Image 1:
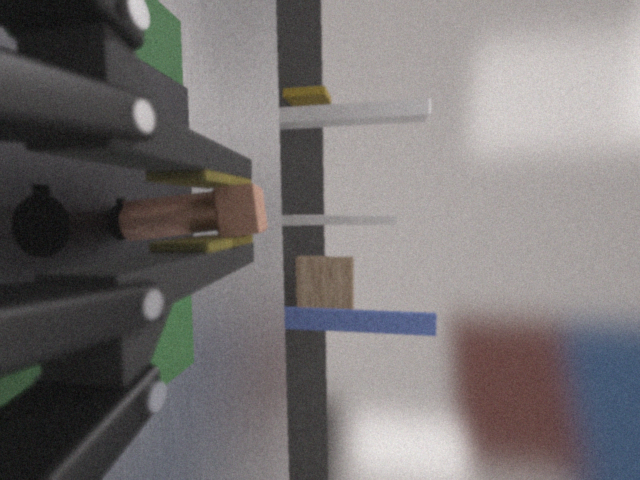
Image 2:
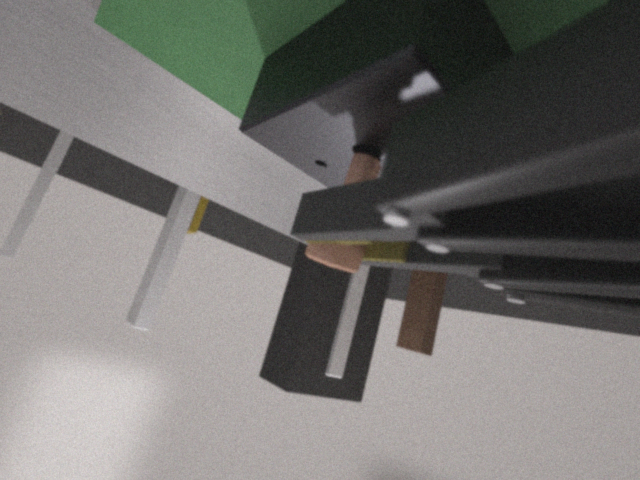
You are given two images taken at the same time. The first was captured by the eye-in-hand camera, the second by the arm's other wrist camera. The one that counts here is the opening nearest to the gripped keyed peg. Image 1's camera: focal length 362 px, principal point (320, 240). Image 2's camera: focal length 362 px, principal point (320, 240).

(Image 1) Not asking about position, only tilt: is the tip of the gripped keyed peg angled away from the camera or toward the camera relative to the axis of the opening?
Toward
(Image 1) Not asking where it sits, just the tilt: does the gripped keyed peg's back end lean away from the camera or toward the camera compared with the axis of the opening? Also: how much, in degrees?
Away, 12°
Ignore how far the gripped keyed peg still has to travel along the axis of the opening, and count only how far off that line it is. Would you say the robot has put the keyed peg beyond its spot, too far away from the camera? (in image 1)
No
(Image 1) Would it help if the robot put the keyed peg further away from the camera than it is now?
Yes
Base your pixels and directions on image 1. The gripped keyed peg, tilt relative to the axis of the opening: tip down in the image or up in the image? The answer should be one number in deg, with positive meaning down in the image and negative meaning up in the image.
6
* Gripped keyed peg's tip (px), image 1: (127, 224)
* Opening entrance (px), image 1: (121, 222)
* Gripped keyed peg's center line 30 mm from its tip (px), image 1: (234, 211)
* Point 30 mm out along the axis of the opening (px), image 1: (220, 221)
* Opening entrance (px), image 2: (366, 152)
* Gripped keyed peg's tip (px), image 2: (367, 157)
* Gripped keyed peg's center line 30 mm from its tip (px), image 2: (338, 242)
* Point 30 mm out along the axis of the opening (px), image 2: (344, 233)
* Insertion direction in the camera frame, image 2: [0.27, -0.93, 0.23]
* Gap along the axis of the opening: 3 mm
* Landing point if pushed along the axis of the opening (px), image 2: (369, 150)
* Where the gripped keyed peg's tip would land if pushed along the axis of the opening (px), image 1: (118, 224)
